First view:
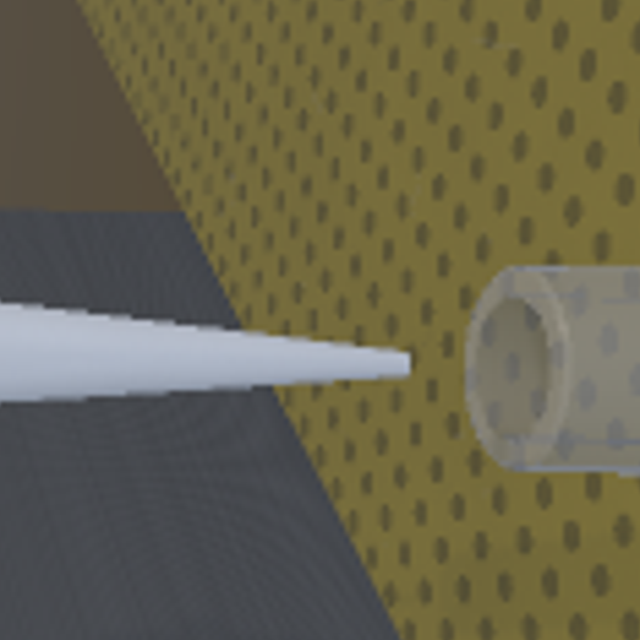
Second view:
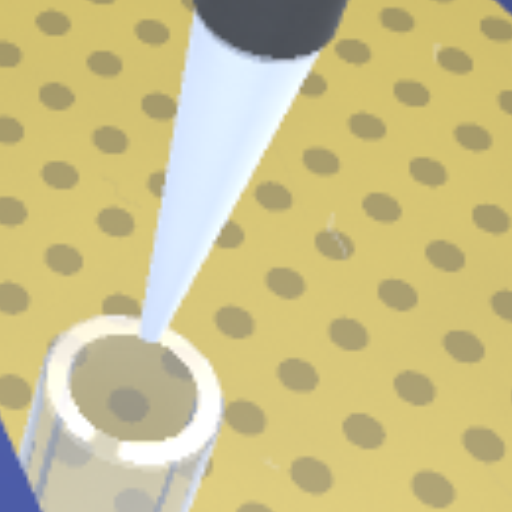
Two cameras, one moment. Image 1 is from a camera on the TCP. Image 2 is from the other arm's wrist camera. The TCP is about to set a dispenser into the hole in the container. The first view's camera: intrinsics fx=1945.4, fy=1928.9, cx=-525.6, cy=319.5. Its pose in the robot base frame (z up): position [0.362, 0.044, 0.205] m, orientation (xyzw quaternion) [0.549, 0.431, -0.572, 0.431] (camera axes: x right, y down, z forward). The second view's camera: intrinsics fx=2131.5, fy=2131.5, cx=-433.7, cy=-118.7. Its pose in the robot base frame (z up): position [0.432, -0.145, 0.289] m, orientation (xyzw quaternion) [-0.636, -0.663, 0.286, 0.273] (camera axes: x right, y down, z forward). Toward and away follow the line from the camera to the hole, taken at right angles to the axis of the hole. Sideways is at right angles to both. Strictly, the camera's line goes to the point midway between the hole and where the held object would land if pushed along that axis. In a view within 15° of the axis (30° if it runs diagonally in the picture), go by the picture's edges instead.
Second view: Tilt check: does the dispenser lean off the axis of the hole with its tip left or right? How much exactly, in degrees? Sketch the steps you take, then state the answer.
Tip at (150, 333)
30 mm back along its center line: (232, 98)
If it were straight, that would be at (225, 99)
The difference has a component of 6.9 px right
At about 14.14 px/mm, that's 6.9 / 14.14 = 0.5 mm
Its rear end leans asin(0.5 / 30) = 1° that way, so its tip points left
=> Left, 1 degree

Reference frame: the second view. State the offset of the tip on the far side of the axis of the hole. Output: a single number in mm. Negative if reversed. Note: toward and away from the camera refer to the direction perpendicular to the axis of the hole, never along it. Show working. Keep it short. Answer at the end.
The second view: tip at (150, 333), hole at (133, 387)
The first view: tip at (405, 364), hole at (511, 368)
Let g be the gap along the axis, d the offset away from the second view's camera, and s the offset to the right in the second view
s ≈ 0.0 mm
In the second view it looks 4.7 mm out along the axis: 0.59 g + 0.81 d = 4.7
In the first view it looks 7.0 mm out along the axis: 0.89 g - 0.07 d - 0.44 s = 7.0
Solving: g = 7.9 mm, d = 0.1 mm
=> 0.1

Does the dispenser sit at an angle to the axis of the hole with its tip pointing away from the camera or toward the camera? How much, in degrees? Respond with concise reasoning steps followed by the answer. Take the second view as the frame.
If it were straight, the dispenser would be seen about 37° from end-on
It's seen about 38° from end-on
Its rear end leans 38 - 37 = 1° away from the camera, so its tip points toward the camera
=> Toward, 1 degree
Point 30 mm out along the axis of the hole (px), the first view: (110, 360)
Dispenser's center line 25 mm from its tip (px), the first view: (74, 354)
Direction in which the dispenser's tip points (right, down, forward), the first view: [1.00, 0.03, -0.01]
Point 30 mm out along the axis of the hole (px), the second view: (203, 167)
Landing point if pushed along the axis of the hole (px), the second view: (133, 386)
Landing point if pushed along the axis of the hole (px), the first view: (511, 366)

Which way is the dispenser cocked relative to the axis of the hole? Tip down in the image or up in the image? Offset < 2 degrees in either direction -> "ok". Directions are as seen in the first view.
ok
